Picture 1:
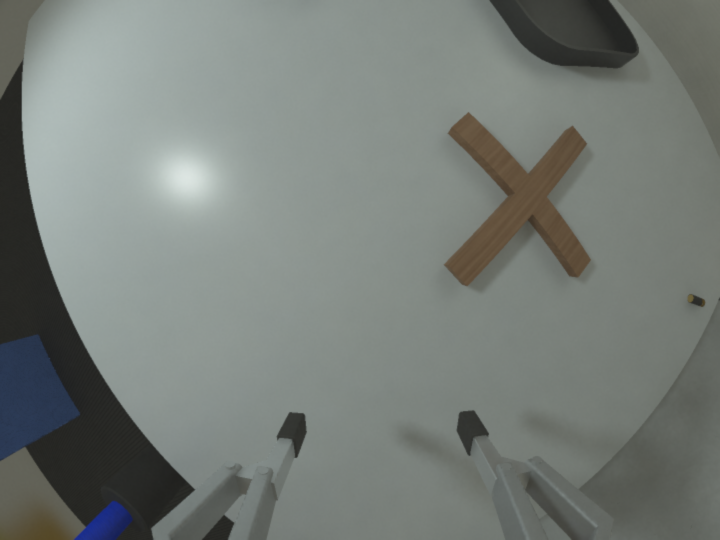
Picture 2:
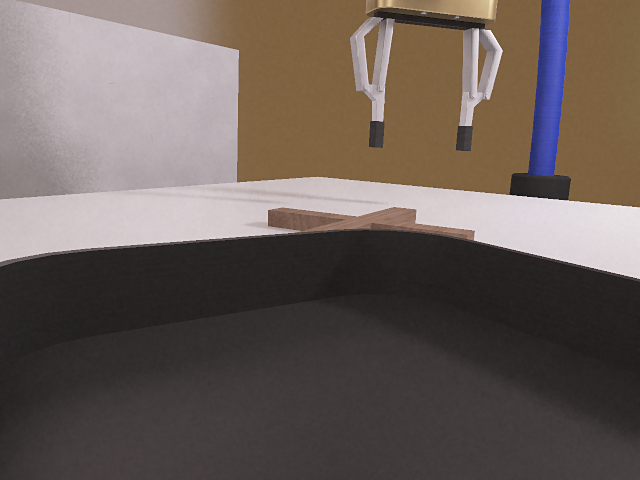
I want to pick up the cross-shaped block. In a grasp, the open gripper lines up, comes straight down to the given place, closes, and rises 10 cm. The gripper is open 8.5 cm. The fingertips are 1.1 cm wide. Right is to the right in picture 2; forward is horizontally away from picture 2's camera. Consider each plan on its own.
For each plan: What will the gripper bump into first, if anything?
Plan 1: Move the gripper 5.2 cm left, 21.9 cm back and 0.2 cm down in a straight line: Nothing
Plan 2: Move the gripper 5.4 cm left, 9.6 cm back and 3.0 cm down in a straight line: Nothing
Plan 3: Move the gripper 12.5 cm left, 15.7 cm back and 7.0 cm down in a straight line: The cross-shaped block
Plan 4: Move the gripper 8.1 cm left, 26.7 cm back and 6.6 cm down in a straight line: The cross-shaped block
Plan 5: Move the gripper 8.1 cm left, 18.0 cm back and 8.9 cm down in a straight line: The cross-shaped block
